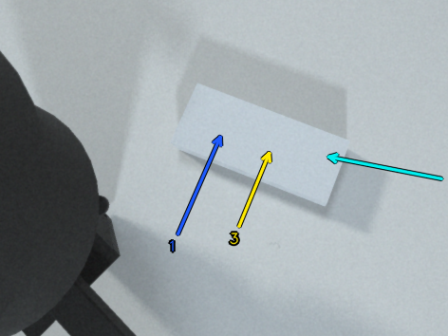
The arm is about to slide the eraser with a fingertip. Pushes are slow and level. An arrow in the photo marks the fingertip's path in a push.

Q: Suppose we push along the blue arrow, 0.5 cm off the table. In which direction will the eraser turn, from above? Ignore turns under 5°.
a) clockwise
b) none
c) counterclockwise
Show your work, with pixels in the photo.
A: The push goes from (177, 234) to (220, 136).
In the photo, it goes mostly up.
The center of mass is at (261, 145).
The push's line passes left of the center of mass.
Pushing up, left of the center of mass, turns it clockwise.
Answer: a
